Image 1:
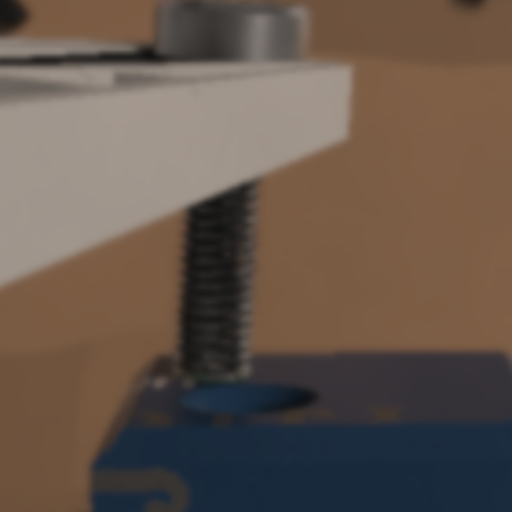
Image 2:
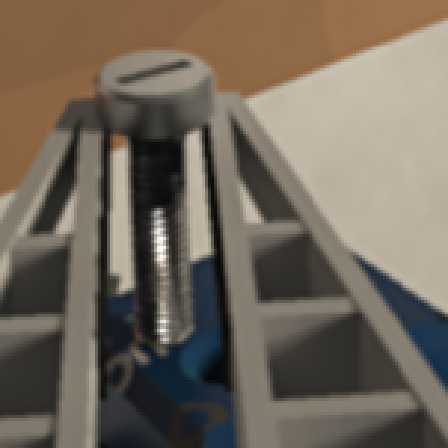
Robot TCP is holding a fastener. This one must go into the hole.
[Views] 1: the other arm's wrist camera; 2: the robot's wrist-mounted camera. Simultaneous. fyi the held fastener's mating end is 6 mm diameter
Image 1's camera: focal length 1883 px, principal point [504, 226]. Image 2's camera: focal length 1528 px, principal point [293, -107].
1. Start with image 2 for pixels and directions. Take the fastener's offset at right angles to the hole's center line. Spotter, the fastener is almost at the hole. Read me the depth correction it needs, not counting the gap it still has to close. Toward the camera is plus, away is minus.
+5.2 mm
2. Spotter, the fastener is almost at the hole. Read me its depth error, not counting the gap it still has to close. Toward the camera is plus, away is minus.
-5.2 mm
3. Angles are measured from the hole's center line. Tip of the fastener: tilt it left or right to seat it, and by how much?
Right by 5°
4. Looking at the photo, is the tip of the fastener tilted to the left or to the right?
To the left.
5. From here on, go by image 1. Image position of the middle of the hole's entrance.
[251, 398]
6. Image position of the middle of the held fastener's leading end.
[211, 372]
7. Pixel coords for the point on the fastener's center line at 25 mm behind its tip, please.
[231, 42]
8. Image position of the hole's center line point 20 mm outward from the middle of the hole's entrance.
[248, 120]
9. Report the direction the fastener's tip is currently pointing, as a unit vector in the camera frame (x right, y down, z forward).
[-0.08, 0.98, 0.16]
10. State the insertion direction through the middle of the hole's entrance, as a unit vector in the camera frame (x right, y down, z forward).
[-0.01, 0.99, 0.12]
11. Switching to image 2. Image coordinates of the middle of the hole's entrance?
[230, 353]
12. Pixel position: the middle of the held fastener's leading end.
[163, 330]
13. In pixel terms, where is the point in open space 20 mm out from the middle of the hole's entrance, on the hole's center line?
[208, 170]
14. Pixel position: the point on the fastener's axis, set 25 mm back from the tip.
[155, 102]
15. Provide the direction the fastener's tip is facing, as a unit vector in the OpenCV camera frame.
[0.01, 0.95, 0.30]
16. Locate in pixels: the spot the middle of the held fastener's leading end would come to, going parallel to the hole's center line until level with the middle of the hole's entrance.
[163, 333]
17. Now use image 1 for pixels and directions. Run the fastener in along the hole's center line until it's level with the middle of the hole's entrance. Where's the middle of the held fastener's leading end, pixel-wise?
[211, 377]
